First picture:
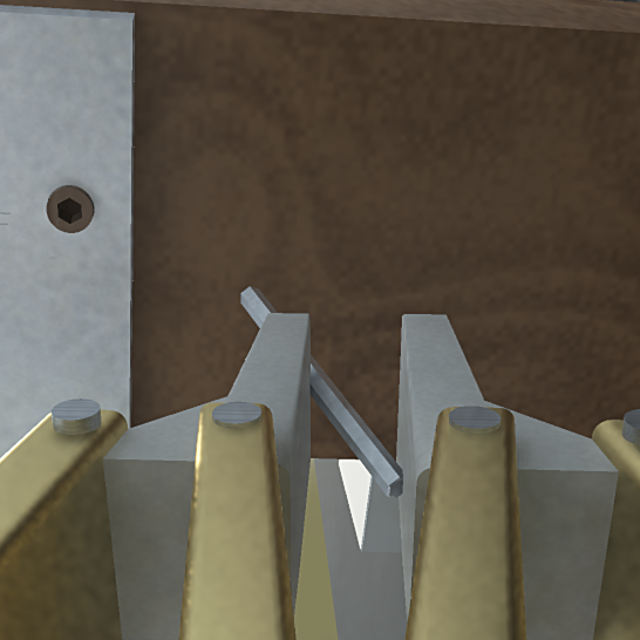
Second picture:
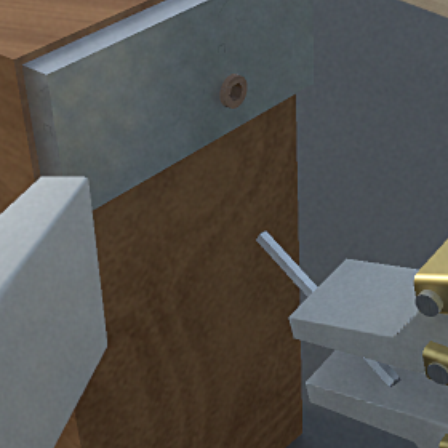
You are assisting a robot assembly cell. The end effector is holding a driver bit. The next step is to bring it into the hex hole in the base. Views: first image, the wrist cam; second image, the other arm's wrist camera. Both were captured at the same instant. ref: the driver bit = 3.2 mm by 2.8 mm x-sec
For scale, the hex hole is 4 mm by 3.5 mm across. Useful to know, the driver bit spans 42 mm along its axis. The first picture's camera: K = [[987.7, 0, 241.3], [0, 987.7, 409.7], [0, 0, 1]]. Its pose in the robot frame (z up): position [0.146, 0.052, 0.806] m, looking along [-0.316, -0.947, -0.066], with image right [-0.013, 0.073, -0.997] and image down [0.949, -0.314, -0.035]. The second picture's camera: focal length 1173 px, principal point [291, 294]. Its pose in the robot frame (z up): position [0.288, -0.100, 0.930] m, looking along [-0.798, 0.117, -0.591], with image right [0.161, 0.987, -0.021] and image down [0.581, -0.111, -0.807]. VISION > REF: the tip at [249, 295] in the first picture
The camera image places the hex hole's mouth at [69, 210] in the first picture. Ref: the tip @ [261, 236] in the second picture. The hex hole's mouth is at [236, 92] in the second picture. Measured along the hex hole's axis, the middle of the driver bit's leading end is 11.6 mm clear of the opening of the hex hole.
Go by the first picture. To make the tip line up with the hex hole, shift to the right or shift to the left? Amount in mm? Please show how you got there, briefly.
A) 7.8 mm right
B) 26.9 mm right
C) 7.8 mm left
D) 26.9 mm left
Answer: Tip at [249, 295], hex hole at [69, 210]
Gap along the axis ≈ 11.6 mm
Pushed straight in, it lands at [245, 264]
Its miss has a component of 180.2 px to the right
Scale that way ≈ 6.71 px/mm
Offset = 180.2 / 6.71 = 26.9 mm
Answer: D
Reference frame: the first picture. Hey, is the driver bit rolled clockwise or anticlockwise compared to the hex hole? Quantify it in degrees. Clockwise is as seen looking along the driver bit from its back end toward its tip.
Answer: anticlockwise, 6 degrees
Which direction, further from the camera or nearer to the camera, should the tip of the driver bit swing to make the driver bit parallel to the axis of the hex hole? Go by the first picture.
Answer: further
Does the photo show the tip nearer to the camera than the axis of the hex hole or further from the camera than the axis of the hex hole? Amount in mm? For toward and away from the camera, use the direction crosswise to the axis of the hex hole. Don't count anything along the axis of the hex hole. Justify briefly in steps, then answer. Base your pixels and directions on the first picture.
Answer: The first picture: tip at [249, 295], hex hole at [69, 210]
The second picture: tip at [261, 236], hex hole at [236, 92]
Let g be the gap along the axis, d the offset away from the first picture's camera, and s the offset to the right in the first picture
s ≈ 26.9 mm
In the first picture it looks 2.3 mm out along the axis: 0.34 g + 0.91 d - 0.24 s = 2.3
In the second picture it looks 14.6 mm out along the axis: 0.79 g - 0.53 d + 0.31 s = 14.6
Solving: g = 11.5 mm, d = 5.3 mm
Answer: further, 5.3 mm
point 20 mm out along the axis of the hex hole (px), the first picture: [52, 261]
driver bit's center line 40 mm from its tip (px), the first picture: [389, 476]
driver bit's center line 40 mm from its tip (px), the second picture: [388, 375]
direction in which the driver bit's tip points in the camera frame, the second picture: [-0.63, -0.70, 0.35]
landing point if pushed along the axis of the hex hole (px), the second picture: [219, 217]
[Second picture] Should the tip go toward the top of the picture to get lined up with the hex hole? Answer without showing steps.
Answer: yes
